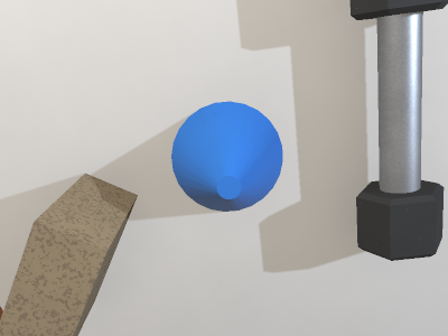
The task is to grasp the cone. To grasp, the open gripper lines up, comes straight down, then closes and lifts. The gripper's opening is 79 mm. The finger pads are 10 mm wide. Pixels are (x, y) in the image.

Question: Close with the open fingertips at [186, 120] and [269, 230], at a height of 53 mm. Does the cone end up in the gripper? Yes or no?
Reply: Yes
